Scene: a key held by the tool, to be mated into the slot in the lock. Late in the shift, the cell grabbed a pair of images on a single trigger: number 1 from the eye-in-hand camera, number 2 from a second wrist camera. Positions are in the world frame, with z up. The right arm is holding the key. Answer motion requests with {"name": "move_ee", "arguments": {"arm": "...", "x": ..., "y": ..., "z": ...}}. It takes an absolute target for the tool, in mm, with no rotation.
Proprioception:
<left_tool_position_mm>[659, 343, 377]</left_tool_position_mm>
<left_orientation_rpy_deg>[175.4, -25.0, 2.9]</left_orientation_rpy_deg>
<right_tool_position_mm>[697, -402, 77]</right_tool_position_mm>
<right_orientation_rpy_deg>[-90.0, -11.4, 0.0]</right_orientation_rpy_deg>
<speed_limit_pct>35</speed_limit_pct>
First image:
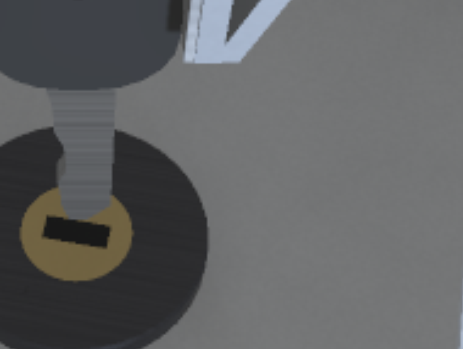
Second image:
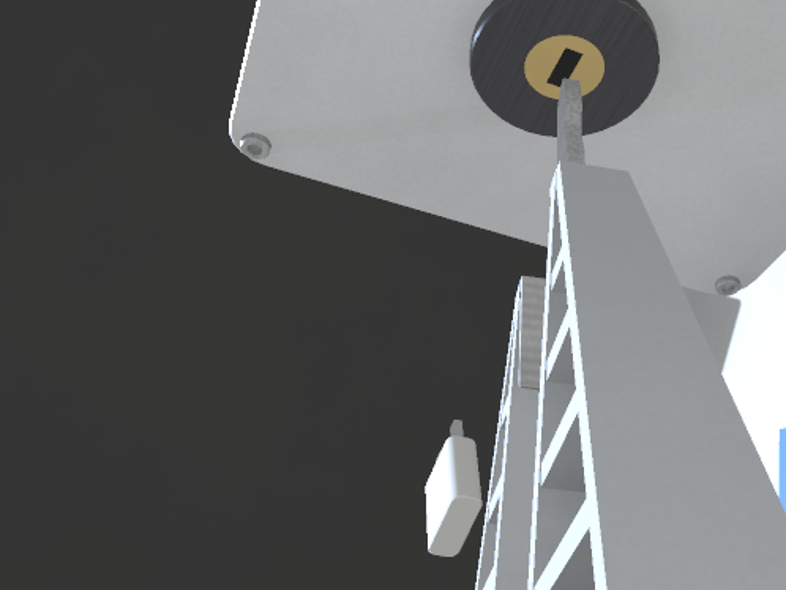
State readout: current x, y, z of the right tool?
[697, -402, 77]
